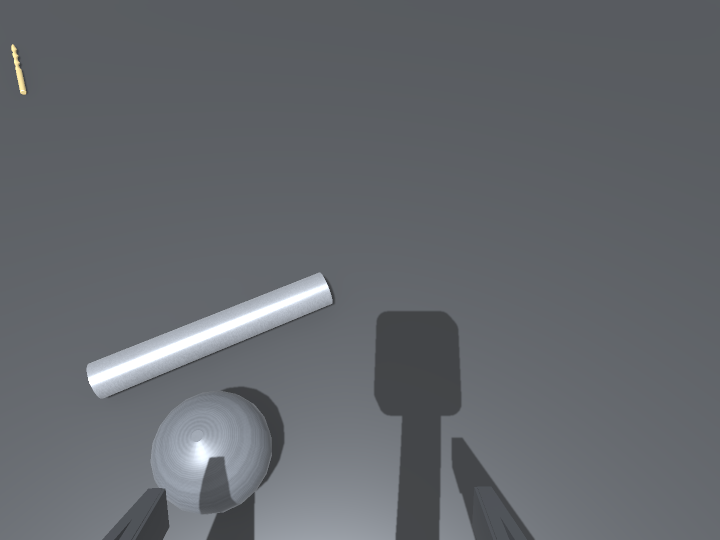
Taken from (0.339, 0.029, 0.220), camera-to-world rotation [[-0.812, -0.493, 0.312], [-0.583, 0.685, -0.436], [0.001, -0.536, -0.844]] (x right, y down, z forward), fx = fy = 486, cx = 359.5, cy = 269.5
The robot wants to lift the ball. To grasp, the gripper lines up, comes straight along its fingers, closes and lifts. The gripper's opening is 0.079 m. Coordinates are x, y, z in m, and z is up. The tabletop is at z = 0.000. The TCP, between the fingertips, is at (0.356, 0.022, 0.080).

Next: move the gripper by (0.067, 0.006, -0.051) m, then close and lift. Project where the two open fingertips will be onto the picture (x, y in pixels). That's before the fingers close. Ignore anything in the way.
(79, 426) and (284, 425)

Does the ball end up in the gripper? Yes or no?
Yes
